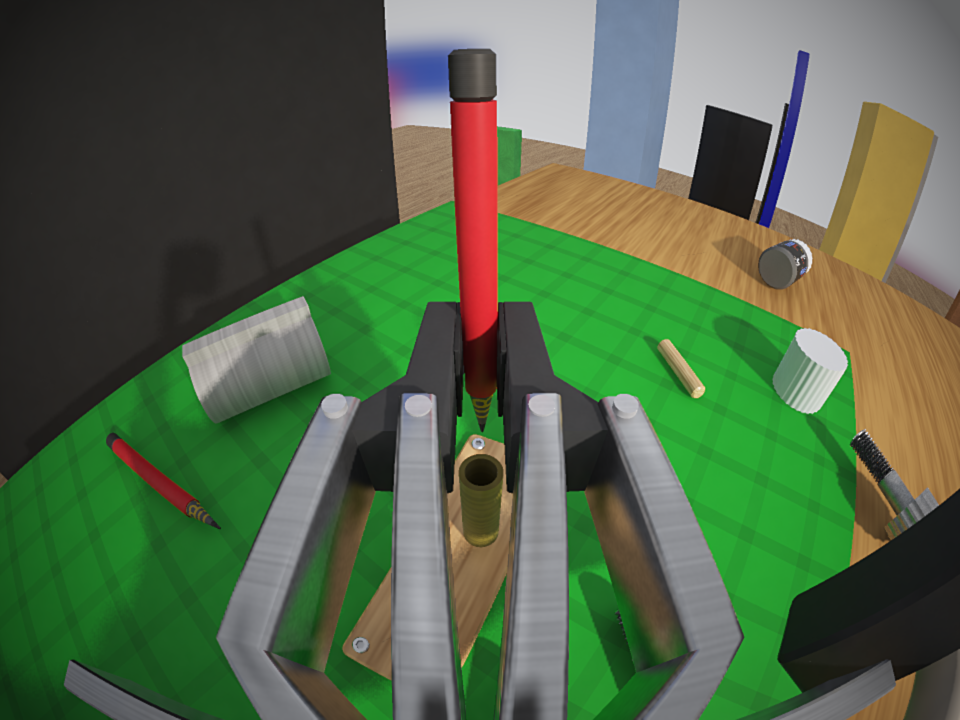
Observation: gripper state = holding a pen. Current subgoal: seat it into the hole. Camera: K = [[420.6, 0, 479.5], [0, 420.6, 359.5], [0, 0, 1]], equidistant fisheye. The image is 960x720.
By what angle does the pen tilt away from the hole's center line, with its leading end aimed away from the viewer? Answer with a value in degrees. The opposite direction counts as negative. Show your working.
Leading end at x=482, y=431
50 mm back along its center line: x=478, y=281
If it were straight, that would be at x=483, y=283
The difference has a component of 2.4 px away from the viewer
At about 2.38 px/mm, that's 2.4 / 2.38 = 1.0 mm
Its rear end leans asin(1.0 / 50) = 1° that way, so its leading end points toward the viewer
Answer: -1

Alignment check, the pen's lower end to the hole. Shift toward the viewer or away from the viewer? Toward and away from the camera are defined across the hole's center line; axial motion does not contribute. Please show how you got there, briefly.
Leading end at x=482, y=431, hole at x=481, y=471
Gap along the axis ≈ 0.2 mm
Pushed straight in, it lands at x=482, y=431
Its miss has a component of 40.4 px away from the viewer
Scale that way ≈ 2.83 px/mm
Offset = 40.4 / 2.83 = 14.3 mm
Answer: toward
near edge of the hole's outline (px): x=481, y=486
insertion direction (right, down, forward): [0.00, 0.75, 0.67]
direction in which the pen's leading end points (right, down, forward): [0.02, 0.76, 0.65]
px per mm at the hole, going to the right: 3.7
